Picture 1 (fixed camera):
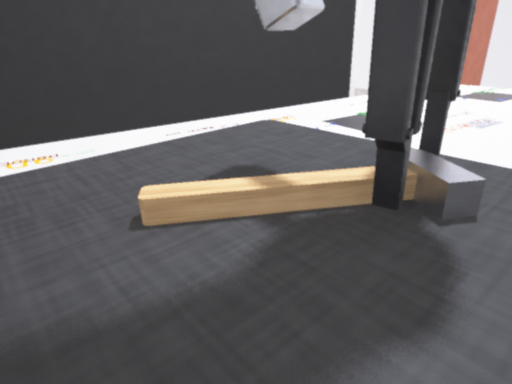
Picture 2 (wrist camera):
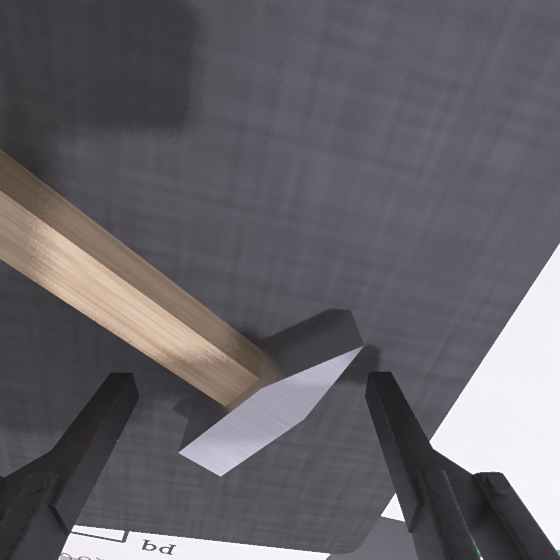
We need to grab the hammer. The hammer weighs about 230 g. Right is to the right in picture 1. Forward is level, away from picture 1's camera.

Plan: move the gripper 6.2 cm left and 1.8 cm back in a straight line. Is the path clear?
No
